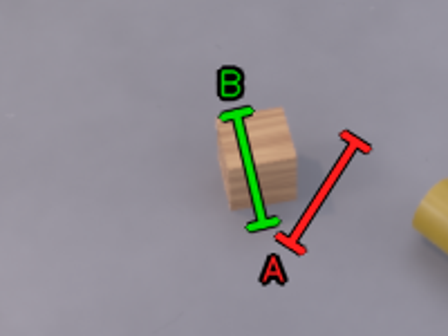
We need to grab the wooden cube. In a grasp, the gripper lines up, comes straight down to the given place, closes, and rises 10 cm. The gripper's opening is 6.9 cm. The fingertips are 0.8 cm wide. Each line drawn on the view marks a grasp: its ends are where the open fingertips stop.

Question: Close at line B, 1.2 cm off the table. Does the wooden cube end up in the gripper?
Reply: Yes
